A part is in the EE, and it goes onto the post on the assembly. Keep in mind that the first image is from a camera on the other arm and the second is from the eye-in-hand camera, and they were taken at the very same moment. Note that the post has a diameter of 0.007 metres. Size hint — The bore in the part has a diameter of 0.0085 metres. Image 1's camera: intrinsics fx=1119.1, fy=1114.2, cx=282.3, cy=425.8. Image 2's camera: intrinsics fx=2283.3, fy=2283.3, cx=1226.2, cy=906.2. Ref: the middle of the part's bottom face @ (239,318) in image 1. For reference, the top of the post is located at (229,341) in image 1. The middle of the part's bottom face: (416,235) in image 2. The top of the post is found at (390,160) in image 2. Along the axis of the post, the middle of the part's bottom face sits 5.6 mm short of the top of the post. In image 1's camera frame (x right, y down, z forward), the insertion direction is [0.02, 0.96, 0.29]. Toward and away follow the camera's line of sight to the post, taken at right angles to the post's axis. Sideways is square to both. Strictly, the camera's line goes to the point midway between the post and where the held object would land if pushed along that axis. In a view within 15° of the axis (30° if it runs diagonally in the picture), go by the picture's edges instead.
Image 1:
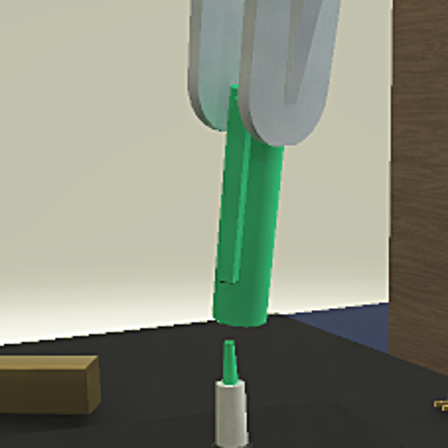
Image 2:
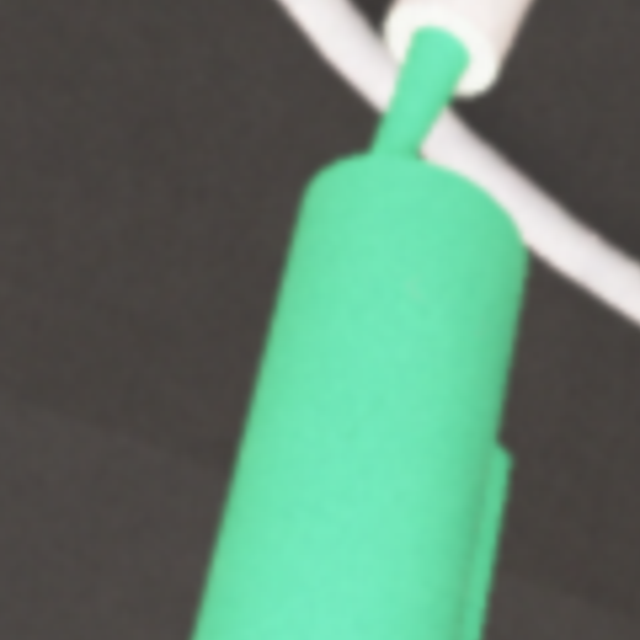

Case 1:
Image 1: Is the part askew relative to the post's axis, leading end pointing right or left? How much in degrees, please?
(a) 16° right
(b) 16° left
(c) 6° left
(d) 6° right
c
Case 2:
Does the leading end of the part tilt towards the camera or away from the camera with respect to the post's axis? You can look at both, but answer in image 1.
Away
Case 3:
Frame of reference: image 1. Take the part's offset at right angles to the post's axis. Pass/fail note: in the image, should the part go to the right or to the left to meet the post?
To the left
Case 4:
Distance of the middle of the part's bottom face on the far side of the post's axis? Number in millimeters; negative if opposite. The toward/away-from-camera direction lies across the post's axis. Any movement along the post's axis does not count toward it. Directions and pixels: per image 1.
-2.5
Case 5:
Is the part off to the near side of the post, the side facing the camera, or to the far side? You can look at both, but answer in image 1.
near
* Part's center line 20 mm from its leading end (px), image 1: (247,227)
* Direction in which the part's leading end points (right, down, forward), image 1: [-0.10, 0.91, 0.40]
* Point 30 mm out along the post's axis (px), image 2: (200,578)
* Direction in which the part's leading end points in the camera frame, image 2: [-0.03, -0.86, 0.50]
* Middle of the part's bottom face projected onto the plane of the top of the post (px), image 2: (447,164)
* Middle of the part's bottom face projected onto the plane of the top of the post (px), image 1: (239,344)
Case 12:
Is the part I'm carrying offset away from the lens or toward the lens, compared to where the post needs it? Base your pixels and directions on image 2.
It's offset toward the lens.
